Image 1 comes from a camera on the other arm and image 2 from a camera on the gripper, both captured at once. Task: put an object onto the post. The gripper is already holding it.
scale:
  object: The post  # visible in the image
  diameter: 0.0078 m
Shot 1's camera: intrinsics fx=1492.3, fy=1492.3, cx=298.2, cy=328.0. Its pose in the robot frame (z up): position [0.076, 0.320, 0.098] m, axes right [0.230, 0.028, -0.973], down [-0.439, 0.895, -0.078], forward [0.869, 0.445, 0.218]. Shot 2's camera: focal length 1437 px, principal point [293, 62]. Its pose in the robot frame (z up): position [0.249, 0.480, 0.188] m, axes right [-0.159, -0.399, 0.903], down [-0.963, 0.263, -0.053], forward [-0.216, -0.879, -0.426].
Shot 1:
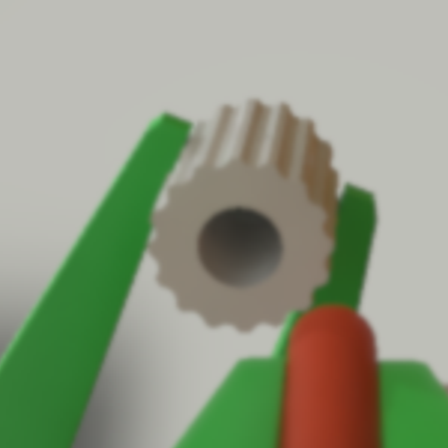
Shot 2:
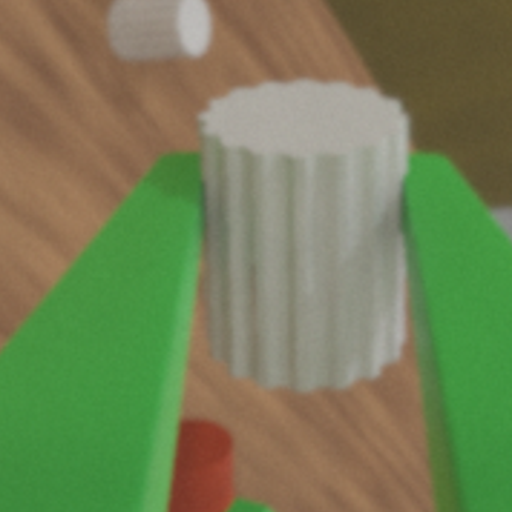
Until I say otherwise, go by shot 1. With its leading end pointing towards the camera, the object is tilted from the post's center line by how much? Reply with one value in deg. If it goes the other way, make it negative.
-1
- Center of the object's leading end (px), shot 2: [304, 338]
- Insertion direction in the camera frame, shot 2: [0.00, 0.94, 0.35]
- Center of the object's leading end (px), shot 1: [240, 247]
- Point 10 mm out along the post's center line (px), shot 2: [187, 347]
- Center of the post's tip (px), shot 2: [189, 443]
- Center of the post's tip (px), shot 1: [333, 346]
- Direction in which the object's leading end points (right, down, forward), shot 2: [0.01, 0.94, 0.33]
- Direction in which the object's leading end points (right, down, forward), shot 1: [-0.05, 0.40, -0.92]
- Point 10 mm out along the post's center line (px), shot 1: [333, 303]
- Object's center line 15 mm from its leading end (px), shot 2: [303, 183]
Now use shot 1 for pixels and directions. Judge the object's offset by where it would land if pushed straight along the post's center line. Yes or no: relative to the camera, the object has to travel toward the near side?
No
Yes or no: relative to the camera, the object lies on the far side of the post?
No
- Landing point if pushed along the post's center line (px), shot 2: [304, 431]
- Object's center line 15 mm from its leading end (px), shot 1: [252, 196]
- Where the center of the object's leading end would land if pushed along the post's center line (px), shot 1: [232, 286]
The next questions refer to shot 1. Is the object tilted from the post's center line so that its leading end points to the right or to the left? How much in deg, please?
Left, 1 deg
